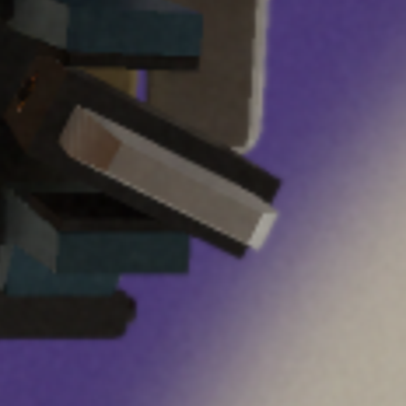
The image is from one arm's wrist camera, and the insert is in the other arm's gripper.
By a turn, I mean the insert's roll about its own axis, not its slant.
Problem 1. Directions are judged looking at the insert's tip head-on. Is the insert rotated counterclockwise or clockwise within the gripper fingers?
clockwise

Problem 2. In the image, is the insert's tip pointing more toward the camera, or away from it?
toward

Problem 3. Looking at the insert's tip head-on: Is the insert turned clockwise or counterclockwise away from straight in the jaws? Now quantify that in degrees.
25° clockwise
